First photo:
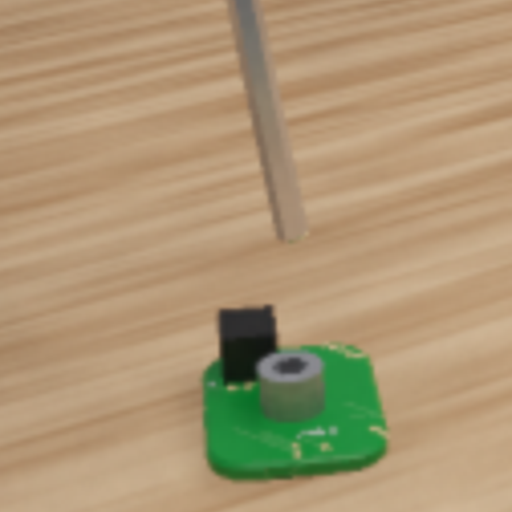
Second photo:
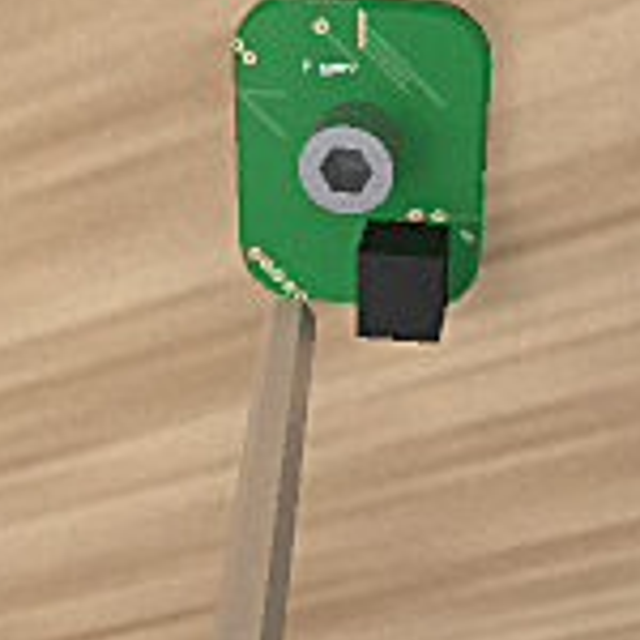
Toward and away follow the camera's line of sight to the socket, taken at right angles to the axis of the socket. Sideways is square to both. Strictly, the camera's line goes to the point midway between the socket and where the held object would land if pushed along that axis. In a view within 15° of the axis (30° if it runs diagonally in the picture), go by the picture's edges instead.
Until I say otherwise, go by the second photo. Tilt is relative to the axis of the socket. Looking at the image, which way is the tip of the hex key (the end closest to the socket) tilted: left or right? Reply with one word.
left
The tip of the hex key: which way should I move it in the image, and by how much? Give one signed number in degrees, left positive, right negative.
-8°
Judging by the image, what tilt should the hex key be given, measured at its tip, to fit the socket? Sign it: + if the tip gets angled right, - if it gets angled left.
8°
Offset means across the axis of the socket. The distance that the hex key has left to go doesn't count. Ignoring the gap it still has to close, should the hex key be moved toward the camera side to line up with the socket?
Yes
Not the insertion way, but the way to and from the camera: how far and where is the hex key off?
6.5 mm too far from the camera
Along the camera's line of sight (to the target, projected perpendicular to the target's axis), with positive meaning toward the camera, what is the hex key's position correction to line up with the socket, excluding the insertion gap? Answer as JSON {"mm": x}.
{"mm": 6.5}
